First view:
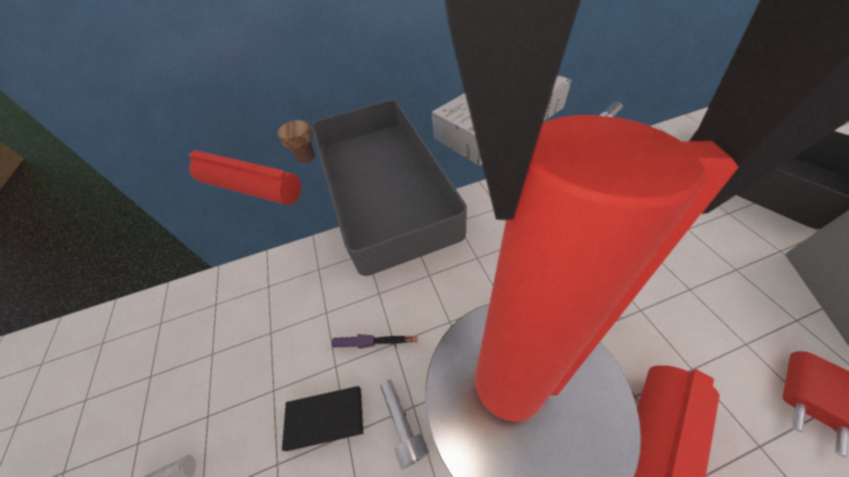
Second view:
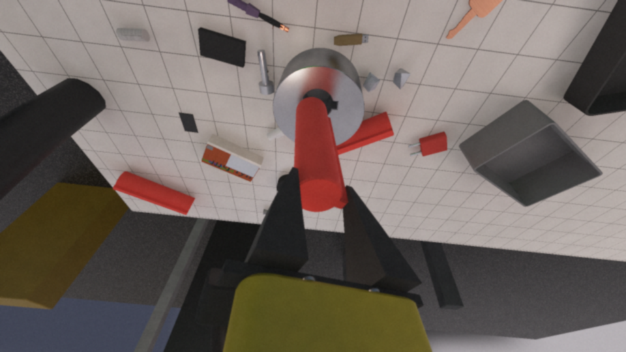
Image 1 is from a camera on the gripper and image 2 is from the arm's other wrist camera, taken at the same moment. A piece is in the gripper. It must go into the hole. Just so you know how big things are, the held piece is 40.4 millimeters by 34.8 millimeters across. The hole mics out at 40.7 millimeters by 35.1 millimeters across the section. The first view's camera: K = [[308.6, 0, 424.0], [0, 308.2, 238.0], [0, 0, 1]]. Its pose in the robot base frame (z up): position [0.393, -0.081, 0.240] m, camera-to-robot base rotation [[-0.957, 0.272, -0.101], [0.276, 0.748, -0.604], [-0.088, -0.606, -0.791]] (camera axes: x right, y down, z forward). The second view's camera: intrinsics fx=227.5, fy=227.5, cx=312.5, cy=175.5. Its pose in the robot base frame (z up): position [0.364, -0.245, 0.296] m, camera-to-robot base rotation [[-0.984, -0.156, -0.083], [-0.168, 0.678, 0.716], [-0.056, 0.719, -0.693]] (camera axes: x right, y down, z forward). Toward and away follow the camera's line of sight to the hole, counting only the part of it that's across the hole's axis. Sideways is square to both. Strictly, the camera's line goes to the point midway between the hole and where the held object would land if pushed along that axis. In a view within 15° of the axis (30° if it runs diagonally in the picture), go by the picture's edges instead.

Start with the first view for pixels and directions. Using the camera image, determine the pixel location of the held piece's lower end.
(508, 384)
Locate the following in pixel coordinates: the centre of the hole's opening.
(511, 373)
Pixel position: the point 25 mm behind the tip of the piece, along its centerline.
(517, 364)
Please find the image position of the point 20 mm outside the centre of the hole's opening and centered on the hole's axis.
(517, 363)
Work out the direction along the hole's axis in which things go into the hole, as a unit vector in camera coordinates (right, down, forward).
[0.09, 0.61, 0.79]
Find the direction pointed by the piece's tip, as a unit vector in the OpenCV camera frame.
[0.04, 0.70, 0.71]
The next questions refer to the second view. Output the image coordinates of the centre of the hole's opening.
(317, 104)
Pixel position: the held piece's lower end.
(311, 111)
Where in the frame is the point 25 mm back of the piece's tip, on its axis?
(312, 122)
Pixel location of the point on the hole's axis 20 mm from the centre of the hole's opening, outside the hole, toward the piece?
(316, 113)
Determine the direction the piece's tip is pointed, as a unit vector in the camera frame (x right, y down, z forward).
[-0.04, -0.65, 0.76]
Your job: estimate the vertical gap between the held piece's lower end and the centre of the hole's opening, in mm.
8.4
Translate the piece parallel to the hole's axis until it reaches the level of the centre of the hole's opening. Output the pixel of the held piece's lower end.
(311, 107)
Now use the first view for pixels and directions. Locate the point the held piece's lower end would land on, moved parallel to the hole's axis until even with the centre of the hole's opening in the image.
(506, 387)
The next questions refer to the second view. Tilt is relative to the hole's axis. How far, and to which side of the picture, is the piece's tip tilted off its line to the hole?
5° to the left
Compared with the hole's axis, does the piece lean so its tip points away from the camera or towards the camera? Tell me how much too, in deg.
6° away
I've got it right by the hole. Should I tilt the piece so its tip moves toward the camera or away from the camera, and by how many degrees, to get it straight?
Tip toward the camera, 6°
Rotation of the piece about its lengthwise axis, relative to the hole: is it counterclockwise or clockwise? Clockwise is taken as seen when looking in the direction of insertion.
clockwise
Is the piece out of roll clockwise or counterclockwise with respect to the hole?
clockwise
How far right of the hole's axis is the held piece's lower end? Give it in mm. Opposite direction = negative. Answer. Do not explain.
-6.1
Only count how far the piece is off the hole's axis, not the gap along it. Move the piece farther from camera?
No
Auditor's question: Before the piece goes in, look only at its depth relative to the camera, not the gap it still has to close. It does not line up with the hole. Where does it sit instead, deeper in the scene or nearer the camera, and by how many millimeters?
Deeper in the scene, 5.3 mm
